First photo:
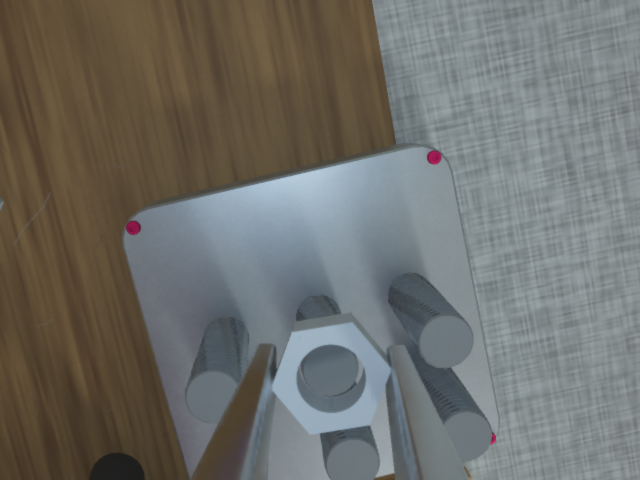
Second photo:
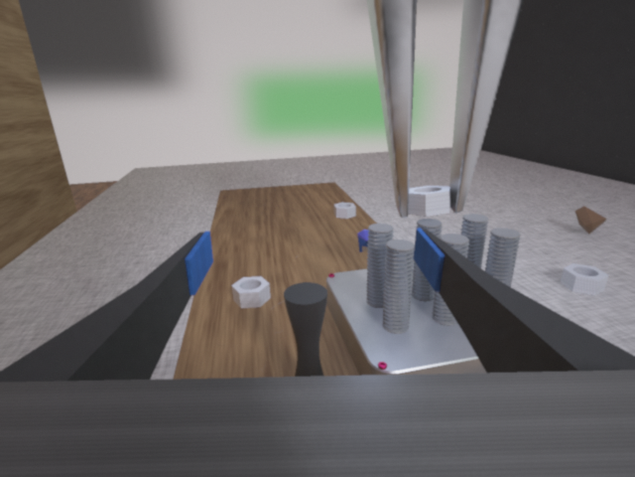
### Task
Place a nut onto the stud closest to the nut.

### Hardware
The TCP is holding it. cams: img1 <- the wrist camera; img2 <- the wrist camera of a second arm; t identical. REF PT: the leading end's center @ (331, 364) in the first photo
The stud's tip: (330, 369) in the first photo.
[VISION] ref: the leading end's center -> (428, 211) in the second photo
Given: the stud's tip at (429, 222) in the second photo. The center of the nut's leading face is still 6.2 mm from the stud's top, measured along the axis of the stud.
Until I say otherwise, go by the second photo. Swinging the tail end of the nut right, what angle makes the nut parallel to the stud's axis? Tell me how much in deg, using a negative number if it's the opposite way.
6
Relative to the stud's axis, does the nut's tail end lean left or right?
Left
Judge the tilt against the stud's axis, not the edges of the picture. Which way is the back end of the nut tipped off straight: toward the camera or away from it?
The back end is tipped away from the camera.
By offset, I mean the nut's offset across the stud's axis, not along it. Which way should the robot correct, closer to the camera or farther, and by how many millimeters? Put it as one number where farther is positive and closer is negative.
-3.3 mm
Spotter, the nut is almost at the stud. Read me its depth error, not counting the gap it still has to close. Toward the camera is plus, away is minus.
-3.3 mm
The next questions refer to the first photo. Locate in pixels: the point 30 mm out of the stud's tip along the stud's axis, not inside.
(340, 415)
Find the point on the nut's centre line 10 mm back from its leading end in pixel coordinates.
(331, 374)
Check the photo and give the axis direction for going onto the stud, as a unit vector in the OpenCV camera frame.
[-0.06, -0.17, 0.98]
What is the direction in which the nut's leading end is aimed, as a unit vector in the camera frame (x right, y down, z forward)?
[0.02, -0.08, 1.00]
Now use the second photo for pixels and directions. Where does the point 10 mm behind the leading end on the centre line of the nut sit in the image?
(427, 195)
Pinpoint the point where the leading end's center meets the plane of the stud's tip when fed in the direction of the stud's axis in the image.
(427, 220)
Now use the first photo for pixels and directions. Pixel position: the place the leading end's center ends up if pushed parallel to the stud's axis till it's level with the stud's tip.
(329, 356)
